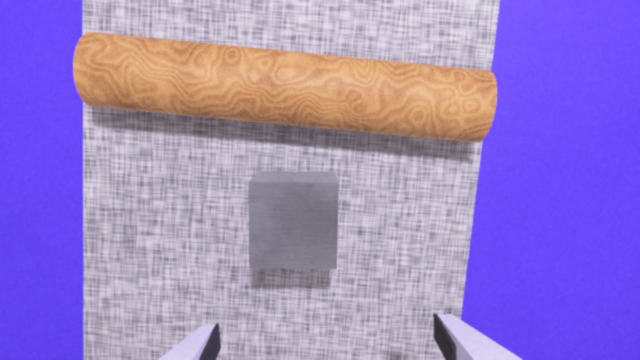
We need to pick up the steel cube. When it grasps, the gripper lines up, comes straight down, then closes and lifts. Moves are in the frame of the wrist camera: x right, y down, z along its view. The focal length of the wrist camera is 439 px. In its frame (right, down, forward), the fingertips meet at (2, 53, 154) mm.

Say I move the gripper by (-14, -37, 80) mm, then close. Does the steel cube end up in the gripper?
Yes.

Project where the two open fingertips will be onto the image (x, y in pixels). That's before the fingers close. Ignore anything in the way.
(227, 213) and (367, 206)

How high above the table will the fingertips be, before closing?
3 mm

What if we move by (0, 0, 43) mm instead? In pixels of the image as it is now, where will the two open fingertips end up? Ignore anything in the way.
(242, 301) and (408, 293)

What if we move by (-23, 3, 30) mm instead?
(181, 316) and (359, 308)

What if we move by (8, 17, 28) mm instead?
(253, 352) and (434, 343)

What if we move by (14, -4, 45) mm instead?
(274, 291) and (438, 283)

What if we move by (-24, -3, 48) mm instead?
(192, 292) and (354, 284)
